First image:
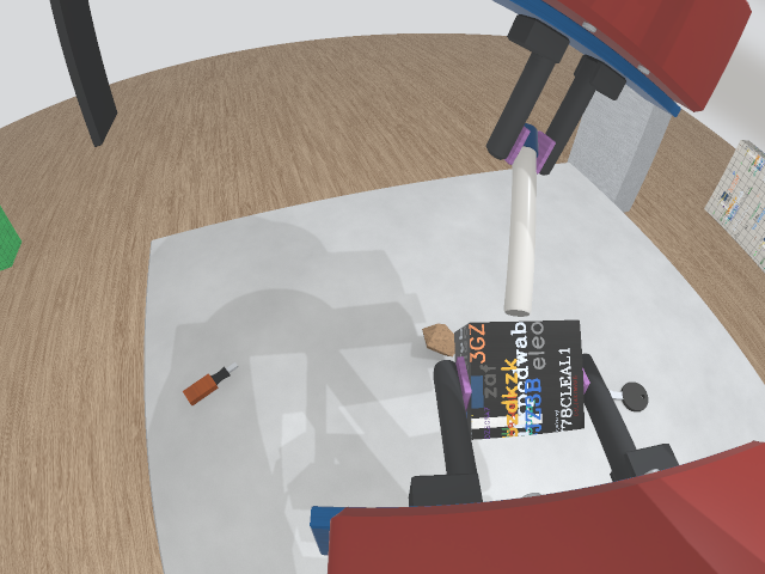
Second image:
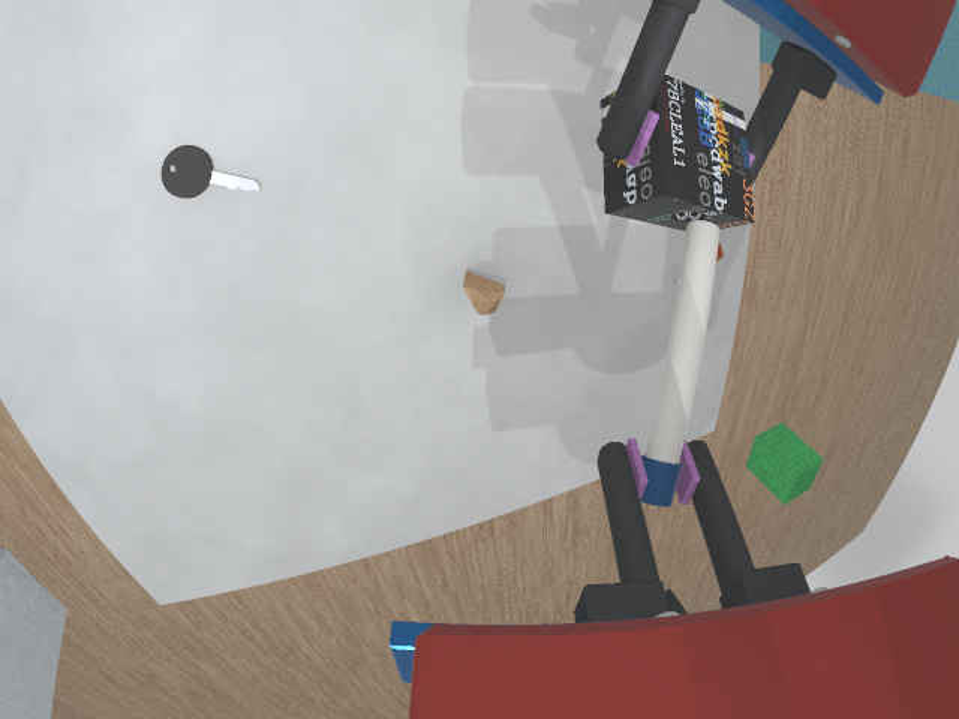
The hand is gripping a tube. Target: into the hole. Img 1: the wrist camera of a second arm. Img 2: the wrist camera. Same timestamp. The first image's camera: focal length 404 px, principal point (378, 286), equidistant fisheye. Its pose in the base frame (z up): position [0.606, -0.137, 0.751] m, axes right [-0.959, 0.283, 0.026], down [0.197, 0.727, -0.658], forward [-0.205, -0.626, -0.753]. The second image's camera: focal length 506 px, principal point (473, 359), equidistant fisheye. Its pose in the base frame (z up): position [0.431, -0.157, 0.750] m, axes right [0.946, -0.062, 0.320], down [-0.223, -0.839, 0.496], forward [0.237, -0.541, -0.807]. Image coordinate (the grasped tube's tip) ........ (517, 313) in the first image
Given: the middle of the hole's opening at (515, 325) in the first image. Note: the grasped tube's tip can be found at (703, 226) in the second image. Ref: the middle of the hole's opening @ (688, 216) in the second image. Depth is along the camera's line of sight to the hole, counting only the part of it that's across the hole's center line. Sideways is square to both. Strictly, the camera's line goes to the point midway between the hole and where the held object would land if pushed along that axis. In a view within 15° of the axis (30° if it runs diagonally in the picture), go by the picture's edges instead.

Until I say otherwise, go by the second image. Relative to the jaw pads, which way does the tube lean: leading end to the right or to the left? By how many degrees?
11° right

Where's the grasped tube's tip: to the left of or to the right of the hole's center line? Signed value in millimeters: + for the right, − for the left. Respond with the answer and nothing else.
4.3

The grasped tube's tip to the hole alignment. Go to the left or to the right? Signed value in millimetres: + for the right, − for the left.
-4.3

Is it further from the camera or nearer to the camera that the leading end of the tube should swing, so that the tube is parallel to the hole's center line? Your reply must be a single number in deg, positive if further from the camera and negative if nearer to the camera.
-6

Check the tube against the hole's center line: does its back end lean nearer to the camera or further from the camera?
Nearer

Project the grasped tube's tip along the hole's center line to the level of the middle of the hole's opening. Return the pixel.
(703, 214)

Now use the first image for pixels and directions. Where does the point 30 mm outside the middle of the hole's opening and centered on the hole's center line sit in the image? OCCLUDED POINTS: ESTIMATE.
(508, 246)

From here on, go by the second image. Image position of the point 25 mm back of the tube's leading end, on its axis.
(692, 308)

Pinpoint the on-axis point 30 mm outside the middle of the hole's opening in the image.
(690, 316)

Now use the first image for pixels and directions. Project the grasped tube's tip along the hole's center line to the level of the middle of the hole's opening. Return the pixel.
(517, 323)

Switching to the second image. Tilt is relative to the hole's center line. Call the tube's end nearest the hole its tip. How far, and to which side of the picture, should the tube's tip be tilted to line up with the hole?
9° to the left

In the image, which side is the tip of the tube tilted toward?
Right

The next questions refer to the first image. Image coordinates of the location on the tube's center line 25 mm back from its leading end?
(521, 247)

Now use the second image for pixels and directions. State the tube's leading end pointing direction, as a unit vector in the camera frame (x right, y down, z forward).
[0.21, -0.98, 0.00]

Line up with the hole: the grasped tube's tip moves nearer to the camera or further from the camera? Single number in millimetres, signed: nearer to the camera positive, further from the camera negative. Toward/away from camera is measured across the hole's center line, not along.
-2.8

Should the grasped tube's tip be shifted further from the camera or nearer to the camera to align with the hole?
Further
